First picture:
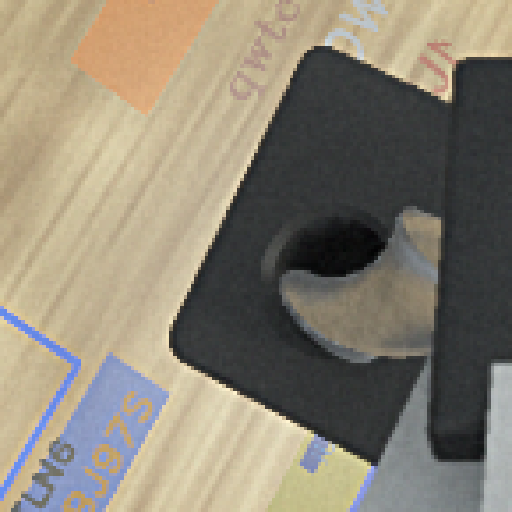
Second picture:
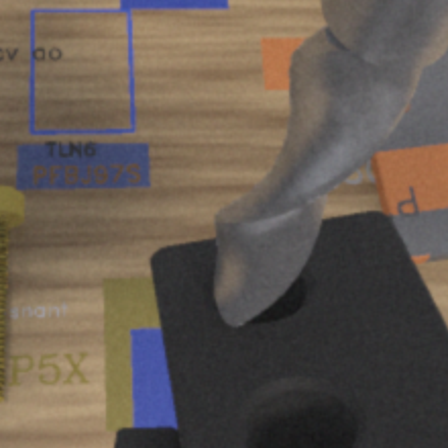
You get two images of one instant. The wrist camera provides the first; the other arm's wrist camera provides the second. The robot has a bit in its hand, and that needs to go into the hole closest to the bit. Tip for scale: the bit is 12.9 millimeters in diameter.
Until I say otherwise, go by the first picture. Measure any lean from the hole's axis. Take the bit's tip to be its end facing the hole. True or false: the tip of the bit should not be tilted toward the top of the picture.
False
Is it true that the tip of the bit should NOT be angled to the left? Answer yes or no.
yes
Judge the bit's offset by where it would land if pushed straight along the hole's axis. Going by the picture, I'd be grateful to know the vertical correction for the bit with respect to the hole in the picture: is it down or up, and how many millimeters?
Up, 3.9 mm
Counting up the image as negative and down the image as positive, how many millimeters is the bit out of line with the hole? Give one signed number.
+3.9 mm
